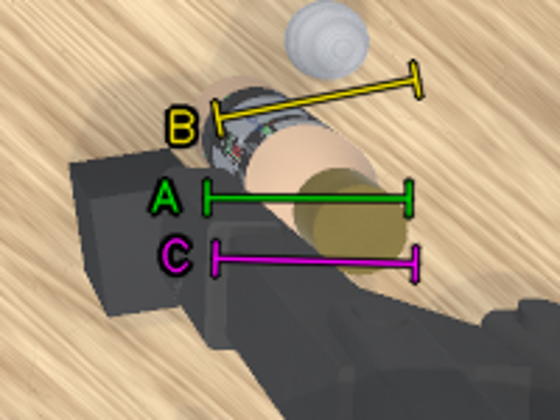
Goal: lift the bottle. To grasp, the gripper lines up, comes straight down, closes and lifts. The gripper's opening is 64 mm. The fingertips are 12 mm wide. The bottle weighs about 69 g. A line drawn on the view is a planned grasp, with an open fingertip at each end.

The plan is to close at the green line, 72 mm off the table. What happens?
It's held firmly, and lifts cleanly.
